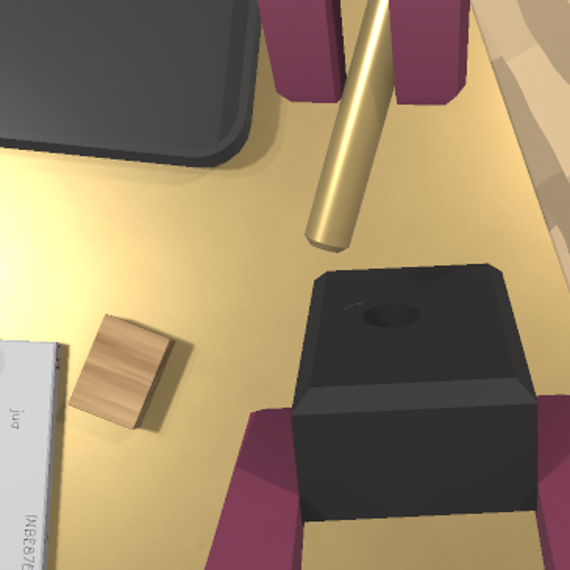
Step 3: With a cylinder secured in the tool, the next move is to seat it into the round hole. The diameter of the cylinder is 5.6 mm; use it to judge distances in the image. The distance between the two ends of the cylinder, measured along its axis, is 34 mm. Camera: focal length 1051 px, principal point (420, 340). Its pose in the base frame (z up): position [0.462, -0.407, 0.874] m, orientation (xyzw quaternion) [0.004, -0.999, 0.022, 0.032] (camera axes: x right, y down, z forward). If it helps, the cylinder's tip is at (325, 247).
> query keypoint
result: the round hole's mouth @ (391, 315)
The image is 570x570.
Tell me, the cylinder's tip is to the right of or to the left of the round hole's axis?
Left
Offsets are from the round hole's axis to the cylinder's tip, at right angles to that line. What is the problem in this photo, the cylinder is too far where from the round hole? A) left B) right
A
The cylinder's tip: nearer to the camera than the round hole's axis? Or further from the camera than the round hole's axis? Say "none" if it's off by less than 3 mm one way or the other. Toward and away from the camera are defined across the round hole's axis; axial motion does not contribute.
none
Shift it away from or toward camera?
Away
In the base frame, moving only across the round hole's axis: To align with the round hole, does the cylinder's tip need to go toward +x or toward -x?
-x
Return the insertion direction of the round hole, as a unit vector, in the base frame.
[-0.07, 0.89, -0.45]
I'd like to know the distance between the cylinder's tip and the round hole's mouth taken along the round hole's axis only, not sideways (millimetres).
9.8 mm
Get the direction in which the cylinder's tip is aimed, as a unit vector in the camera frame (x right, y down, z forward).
[-0.28, 0.93, 0.24]
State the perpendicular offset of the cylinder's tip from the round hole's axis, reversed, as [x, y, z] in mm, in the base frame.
[-7.5, -0.9, -0.6]
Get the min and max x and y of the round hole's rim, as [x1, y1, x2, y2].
[361, 303, 420, 327]
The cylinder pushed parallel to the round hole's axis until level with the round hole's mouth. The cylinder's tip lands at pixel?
(331, 321)
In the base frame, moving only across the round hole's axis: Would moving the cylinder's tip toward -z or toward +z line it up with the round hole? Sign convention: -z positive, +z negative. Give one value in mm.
0.6
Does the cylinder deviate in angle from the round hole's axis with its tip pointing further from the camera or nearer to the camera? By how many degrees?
Nearer, 9.0°
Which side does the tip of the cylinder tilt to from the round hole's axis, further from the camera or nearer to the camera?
Nearer
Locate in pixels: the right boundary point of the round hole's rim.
(420, 313)
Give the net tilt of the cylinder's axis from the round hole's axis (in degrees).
21.4°
